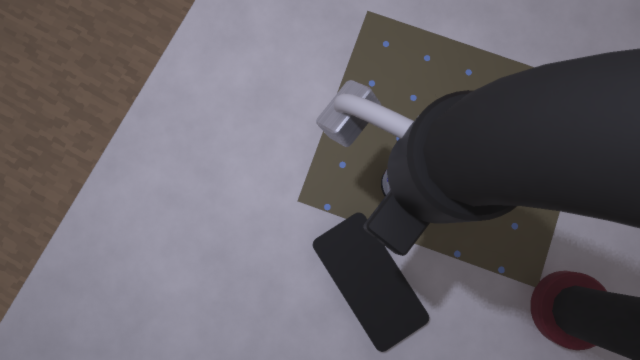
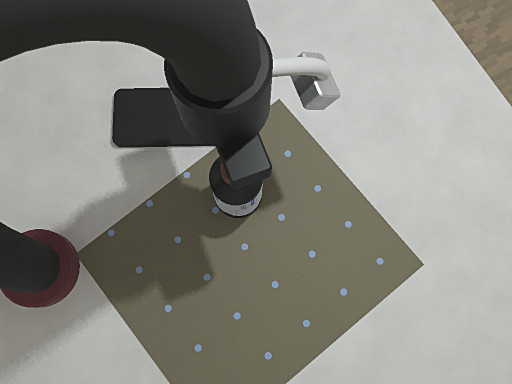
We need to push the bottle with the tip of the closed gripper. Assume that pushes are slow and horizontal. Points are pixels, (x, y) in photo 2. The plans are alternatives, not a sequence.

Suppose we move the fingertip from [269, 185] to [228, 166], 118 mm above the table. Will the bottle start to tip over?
Yes.

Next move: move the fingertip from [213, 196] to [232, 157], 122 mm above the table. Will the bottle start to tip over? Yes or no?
Yes
